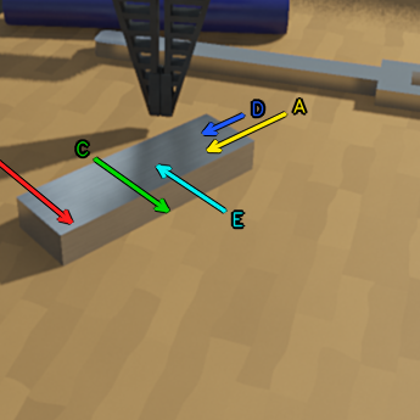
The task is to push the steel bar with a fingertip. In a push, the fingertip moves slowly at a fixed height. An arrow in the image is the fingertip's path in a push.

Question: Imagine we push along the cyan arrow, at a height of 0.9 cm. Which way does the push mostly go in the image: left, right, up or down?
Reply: left

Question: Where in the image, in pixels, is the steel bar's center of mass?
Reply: (142, 182)

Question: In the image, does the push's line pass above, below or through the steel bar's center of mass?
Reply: Above it

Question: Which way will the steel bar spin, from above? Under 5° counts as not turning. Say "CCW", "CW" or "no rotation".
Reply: CCW
